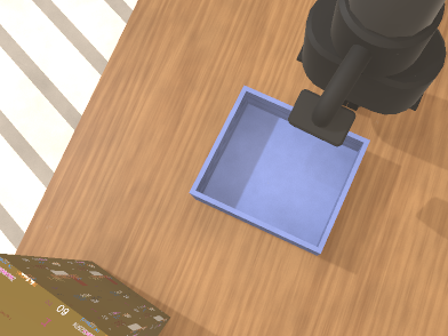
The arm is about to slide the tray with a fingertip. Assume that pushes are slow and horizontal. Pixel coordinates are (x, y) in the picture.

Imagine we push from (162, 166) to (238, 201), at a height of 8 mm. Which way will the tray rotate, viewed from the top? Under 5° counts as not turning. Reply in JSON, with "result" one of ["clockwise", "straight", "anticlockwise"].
{"result": "anticlockwise"}
